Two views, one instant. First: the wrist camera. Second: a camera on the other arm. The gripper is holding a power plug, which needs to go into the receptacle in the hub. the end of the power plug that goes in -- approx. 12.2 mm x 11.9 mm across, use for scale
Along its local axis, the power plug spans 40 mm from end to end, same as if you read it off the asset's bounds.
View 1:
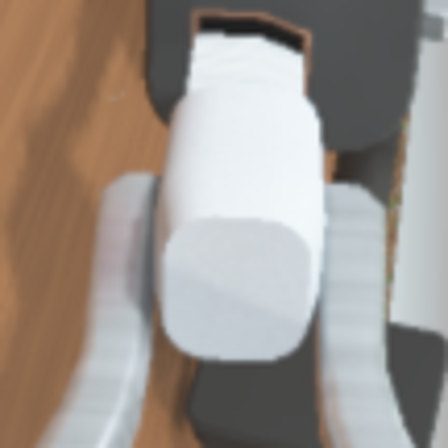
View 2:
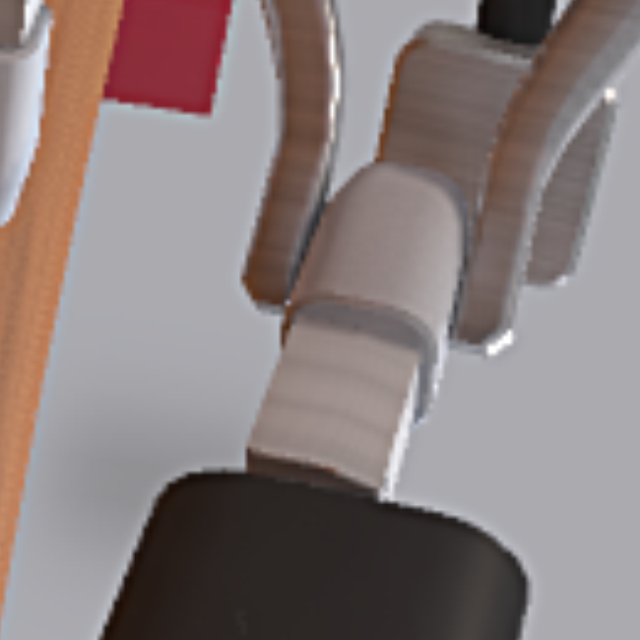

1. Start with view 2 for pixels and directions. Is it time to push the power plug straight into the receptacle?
Yes. It's lined up and straight, so guide it straight in.
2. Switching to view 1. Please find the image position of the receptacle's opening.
(249, 68)
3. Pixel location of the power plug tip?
(247, 87)
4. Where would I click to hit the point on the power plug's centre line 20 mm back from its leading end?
(242, 176)
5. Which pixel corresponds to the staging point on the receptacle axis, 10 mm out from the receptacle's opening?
(248, 107)
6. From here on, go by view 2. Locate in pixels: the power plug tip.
(310, 509)
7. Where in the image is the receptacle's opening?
(298, 556)
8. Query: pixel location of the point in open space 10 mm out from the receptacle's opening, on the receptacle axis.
(326, 468)
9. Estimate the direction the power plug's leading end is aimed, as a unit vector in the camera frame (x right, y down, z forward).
[-0.23, 0.79, -0.56]
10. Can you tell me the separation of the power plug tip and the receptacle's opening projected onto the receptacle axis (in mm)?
5.3
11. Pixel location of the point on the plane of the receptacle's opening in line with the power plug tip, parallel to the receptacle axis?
(295, 556)
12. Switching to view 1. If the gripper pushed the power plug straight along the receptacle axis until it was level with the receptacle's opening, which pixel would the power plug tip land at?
(248, 67)
